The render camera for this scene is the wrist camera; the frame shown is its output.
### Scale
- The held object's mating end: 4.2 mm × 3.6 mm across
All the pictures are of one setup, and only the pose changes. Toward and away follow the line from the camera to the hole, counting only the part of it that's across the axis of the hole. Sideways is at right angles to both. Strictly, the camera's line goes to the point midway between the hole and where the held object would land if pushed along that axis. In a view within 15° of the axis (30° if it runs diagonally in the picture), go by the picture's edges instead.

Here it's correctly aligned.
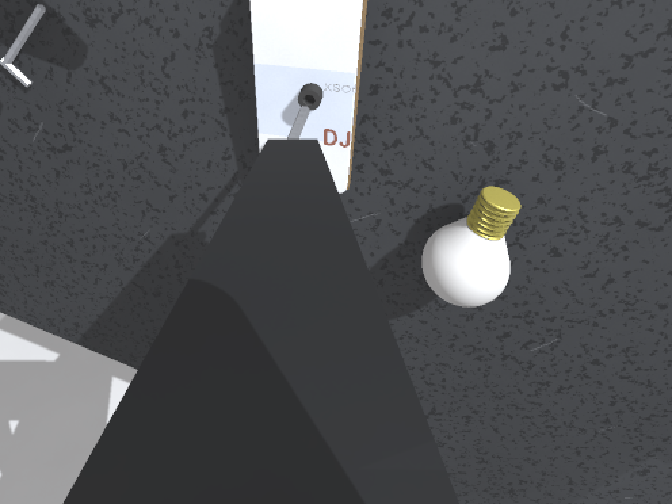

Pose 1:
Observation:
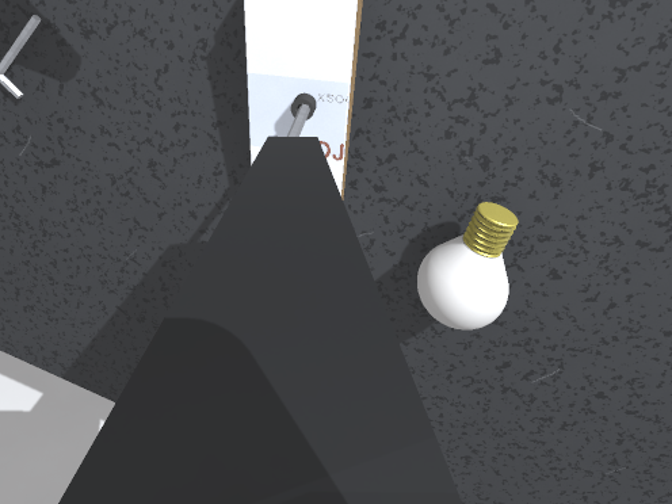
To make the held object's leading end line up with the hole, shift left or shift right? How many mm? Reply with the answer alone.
left, 0.7 mm
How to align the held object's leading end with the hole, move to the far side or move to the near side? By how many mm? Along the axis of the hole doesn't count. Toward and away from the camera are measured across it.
far side, 3.0 mm
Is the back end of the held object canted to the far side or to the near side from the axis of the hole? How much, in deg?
far side, 5°
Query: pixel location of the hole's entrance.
(302, 110)
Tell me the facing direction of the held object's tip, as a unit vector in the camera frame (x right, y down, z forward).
[0.21, -0.59, 0.78]

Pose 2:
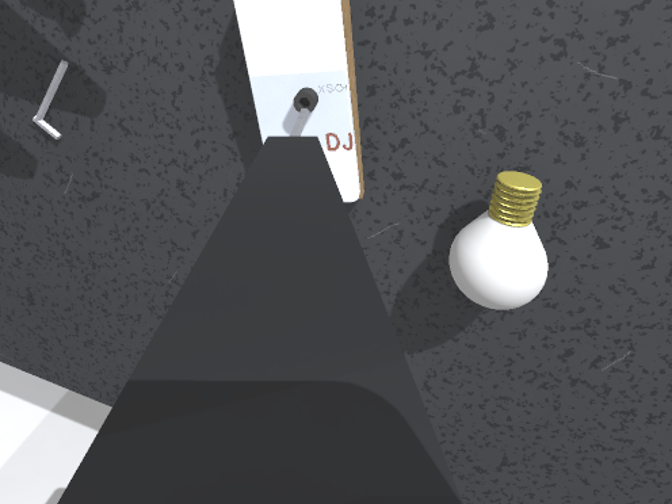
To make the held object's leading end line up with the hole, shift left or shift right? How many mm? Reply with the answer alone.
left, 2.8 mm
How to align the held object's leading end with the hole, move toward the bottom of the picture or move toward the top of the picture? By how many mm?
down, 0.3 mm
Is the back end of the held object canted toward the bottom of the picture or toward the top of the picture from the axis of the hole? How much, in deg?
down, 8°
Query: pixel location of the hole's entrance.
(304, 103)
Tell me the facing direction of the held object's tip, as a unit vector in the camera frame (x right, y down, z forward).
[0.21, -0.59, 0.78]
